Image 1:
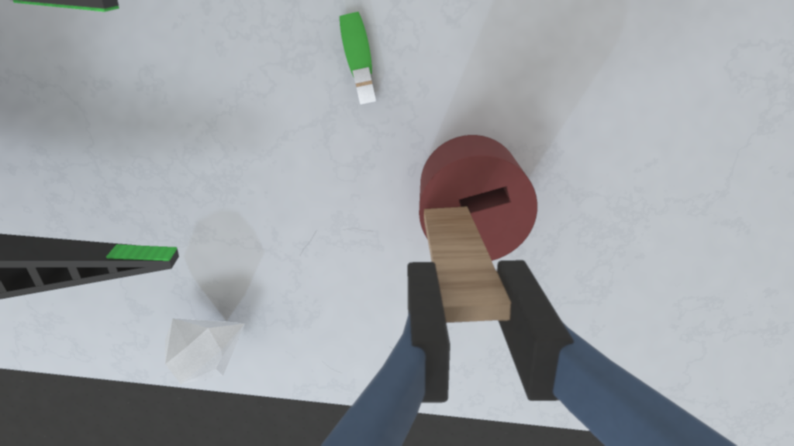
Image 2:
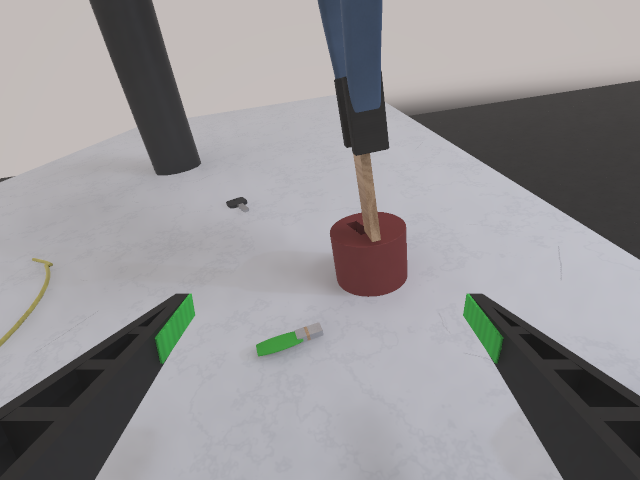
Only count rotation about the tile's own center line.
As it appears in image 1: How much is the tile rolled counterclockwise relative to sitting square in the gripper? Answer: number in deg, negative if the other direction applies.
2
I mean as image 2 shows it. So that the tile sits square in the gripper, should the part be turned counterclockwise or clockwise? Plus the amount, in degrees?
2° clockwise
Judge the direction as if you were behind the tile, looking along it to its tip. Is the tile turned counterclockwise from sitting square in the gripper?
Yes
